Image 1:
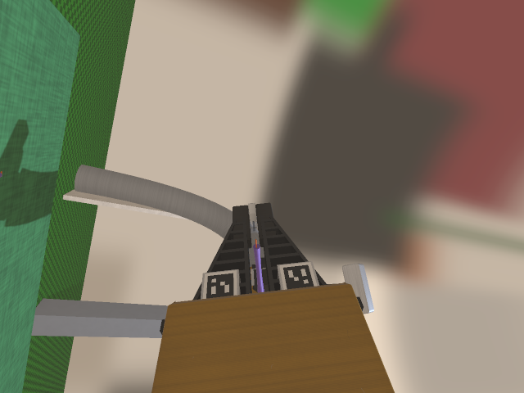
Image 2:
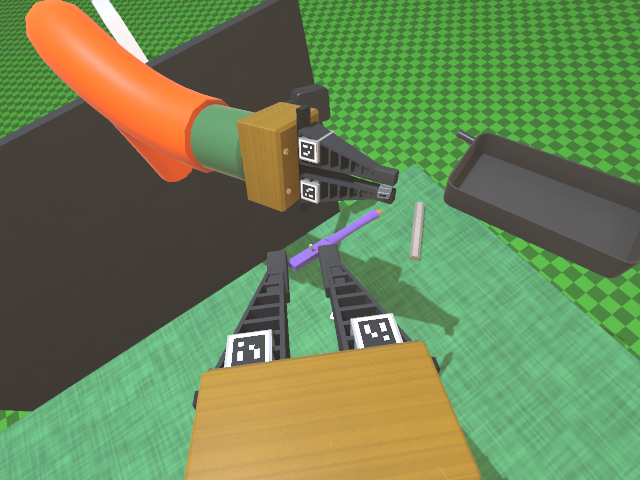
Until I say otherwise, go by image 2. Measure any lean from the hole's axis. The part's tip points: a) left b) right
b
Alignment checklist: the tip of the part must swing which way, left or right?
left
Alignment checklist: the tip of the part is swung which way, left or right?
right
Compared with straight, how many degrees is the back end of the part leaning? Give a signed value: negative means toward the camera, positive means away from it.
+6.0°
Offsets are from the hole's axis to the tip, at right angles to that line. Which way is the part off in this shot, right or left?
It's off to the right.
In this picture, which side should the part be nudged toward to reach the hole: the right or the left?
It should be nudged toward the left.
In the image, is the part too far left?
No
